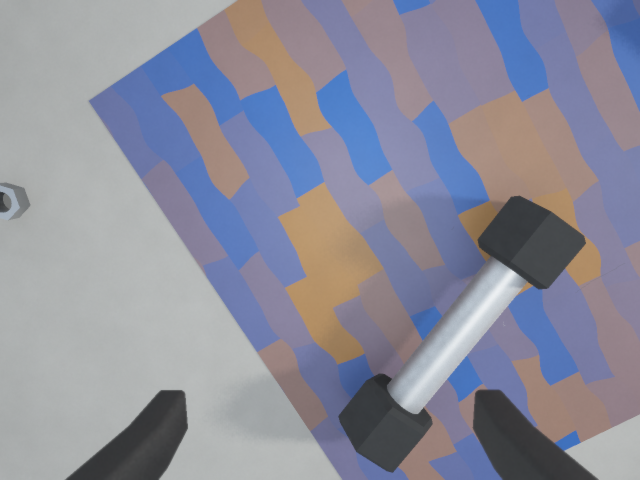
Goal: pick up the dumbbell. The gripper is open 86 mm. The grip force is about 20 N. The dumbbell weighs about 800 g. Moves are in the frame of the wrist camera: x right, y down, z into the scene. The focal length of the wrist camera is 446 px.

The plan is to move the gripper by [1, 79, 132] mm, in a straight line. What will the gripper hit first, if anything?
The dumbbell

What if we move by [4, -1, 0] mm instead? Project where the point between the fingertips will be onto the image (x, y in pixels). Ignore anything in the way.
[341, 407]

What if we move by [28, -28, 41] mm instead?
[399, 299]
